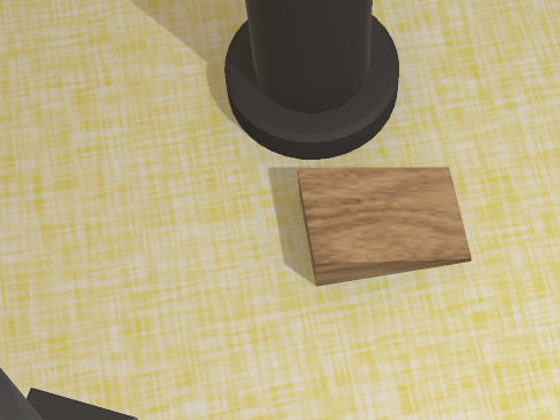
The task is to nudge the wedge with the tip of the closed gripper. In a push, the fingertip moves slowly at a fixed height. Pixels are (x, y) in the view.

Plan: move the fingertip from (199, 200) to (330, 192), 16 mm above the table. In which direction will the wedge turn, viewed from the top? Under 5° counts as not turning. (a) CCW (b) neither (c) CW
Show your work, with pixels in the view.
In the view, it goes mostly right.
The center of mass is at (364, 222). Projected to the push's height, it's at (364, 215).
The push's line passes above the center of mass.
Pushing right, above the center of mass, turns it clockwise.
Answer: c
